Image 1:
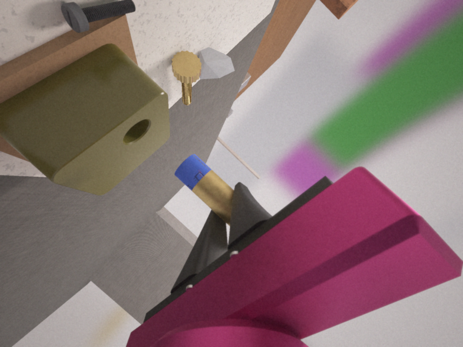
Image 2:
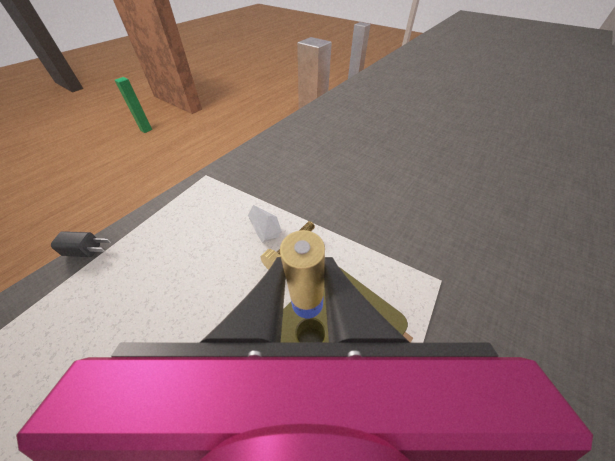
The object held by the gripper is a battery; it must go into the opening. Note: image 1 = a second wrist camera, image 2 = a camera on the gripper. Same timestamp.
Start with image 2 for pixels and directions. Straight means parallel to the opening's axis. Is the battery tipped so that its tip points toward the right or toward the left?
Its tip points toward the right.
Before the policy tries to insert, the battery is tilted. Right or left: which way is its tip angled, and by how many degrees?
Right, 2 degrees
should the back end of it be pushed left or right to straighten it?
right
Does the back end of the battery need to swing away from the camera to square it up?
Yes
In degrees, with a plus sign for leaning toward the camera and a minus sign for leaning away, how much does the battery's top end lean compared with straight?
+4°
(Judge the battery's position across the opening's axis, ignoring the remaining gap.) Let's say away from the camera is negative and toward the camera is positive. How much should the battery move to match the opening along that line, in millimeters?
+7.0 mm
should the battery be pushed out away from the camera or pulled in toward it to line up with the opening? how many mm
pulled in toward the camera, 7.0 mm
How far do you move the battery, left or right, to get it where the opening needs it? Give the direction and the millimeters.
3.1 mm right
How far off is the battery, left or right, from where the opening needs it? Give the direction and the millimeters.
3.1 mm left
